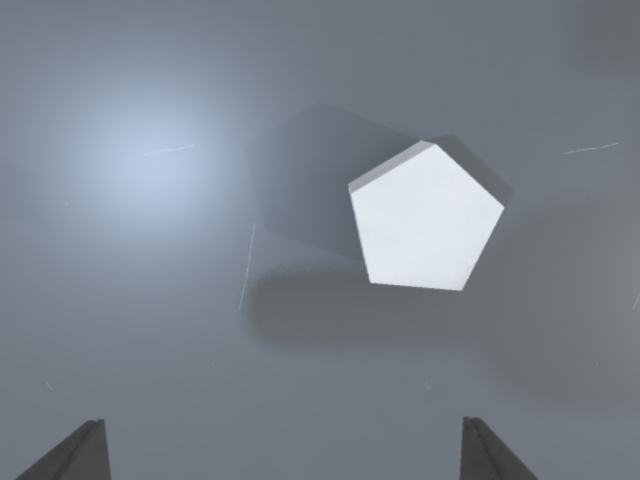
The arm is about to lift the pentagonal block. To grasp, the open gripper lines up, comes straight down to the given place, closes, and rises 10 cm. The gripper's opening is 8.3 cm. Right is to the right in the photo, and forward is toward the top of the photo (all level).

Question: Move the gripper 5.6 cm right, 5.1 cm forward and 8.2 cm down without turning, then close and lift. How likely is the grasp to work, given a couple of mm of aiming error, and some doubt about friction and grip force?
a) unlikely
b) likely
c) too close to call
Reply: b
